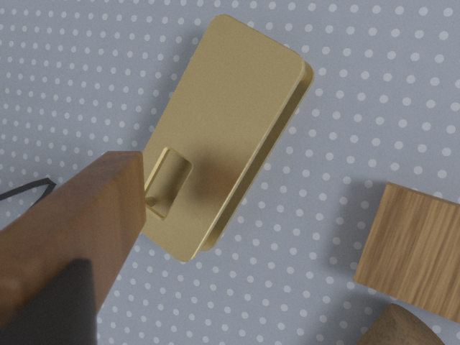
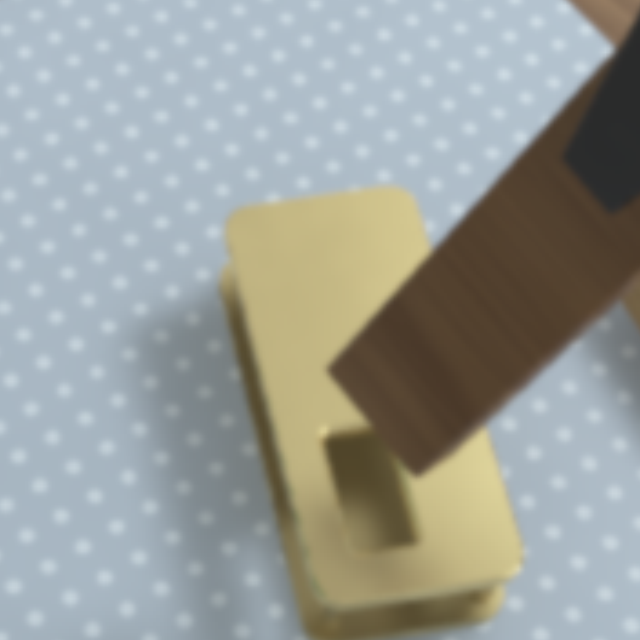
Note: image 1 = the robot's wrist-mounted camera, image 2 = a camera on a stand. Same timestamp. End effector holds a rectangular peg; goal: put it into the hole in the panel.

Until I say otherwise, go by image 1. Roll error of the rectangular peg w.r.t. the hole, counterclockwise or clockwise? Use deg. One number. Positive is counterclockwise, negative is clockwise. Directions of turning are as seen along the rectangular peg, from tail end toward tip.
30
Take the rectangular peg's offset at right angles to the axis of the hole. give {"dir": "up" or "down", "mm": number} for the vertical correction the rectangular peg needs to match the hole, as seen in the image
{"dir": "down", "mm": 0.8}
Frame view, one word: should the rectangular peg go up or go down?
down
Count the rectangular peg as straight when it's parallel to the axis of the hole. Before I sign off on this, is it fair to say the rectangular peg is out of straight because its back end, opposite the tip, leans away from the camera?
No
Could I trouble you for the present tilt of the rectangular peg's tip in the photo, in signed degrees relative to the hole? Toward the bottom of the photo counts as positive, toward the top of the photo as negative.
-14°
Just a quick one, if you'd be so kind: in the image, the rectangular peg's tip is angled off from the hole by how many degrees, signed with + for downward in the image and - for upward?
-14°
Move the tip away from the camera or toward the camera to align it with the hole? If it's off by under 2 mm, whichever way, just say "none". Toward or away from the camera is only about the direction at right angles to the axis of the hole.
none
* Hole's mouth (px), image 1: [164, 184]
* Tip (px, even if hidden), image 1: [126, 187]
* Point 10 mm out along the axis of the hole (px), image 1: [152, 185]
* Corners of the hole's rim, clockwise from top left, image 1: [167, 147], [192, 164], [162, 220], [137, 202]
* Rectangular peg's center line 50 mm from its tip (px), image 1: [80, 243]
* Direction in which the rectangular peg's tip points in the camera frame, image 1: [0.01, -0.25, 0.97]
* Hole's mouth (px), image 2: [370, 485]
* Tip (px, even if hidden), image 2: [388, 413]
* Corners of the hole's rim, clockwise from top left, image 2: [321, 431], [386, 421], [420, 541], [353, 552]
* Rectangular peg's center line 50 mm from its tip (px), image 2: [540, 259]
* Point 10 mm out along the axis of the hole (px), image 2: [376, 462]
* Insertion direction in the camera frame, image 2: [-0.01, 0.45, 0.89]
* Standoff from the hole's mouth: 28.7 mm
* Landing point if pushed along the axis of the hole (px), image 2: [368, 481]
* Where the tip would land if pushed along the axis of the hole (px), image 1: [165, 182]
